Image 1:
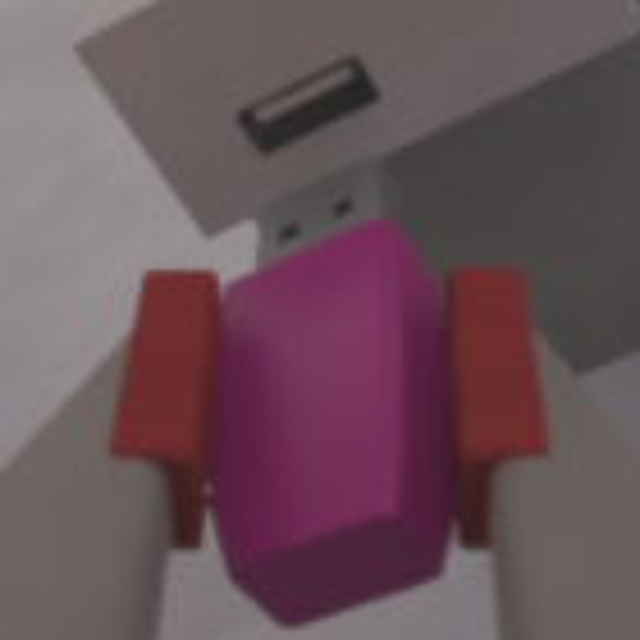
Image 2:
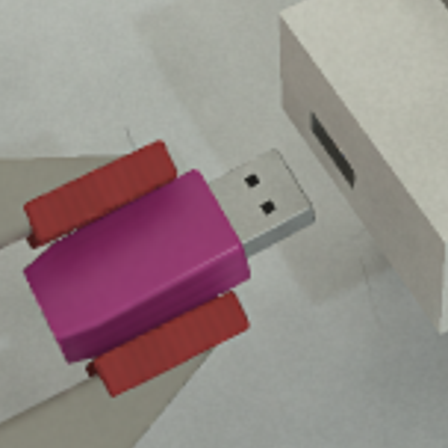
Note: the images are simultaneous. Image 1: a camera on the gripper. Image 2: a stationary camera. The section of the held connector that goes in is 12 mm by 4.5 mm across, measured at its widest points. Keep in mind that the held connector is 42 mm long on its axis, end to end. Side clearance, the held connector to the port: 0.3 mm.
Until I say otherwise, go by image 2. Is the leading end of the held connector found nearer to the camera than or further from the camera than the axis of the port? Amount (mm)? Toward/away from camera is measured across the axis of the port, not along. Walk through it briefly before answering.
Image 2: tip at [296, 184], port at [332, 150]
Image 1: tip at [328, 196], port at [307, 106]
Let g be the gap along the axis, d the offset away from image 2's camera, and s the offset downward in image 2
s ≈ 2.1 mm
In image 2 it looks 7.0 mm out along the axis: 0.96 g + 0.29 d = 7.0
In image 1 it looks 7.8 mm out along the axis: 0.46 g + 0.89 d - 0.02 s = 7.8
Solving: g = 5.5 mm, d = 6.0 mm
Answer: Further, 6.0 mm
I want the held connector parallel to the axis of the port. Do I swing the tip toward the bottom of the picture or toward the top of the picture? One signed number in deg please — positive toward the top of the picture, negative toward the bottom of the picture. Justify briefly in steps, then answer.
Tip at [296, 184]
30 mm back along its center line: [115, 279]
If it were straight, that would be at [116, 272]
The difference has a component of 6.4 px toward the bottom of the picture
At about 7.02 px/mm, that's 6.4 / 7.02 = 0.9 mm
Its tail end leans asin(0.9 / 30) = 2° that way, so its tip points toward the top of the picture
Answer: -2
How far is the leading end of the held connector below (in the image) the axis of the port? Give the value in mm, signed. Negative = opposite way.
2.1
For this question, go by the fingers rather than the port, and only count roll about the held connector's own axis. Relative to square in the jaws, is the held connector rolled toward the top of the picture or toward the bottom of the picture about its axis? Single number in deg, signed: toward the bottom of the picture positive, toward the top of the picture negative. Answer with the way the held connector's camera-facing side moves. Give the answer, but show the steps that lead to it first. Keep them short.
Across its tip, its midline runs from [278, 154] to [315, 214]
Square in the fingers, that would run from [277, 147] to [315, 220]
So it's rolled about 29° toward the top of the picture
Answer: -29
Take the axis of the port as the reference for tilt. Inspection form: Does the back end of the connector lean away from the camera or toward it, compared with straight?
The back end leans 8° away from the camera.
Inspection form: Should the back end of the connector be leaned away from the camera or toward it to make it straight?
The back end should be leaned 8° toward the camera.
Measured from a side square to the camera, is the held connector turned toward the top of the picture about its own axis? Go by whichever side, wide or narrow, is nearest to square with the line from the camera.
Yes
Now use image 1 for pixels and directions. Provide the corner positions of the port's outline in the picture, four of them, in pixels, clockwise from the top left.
[232, 114], [355, 53], [383, 98], [261, 157]
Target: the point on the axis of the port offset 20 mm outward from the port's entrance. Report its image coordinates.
[300, 224]
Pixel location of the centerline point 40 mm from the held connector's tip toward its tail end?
[335, 557]
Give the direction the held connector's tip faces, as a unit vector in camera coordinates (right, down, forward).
[-0.02, -0.63, 0.78]
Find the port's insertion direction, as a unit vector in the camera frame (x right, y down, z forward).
[0.01, -0.52, 0.86]
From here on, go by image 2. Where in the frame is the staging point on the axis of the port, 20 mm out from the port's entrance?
[213, 208]
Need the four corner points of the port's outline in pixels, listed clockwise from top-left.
[310, 109], [354, 171], [354, 191], [311, 129]
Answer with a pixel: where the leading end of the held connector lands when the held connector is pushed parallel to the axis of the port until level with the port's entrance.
[328, 168]
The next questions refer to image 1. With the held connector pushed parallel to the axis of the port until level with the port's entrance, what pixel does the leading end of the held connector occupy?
[329, 165]
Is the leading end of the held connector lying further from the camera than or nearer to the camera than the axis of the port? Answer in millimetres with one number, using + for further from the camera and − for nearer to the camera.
6.0
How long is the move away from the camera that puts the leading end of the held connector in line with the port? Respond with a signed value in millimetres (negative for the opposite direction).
-6.0
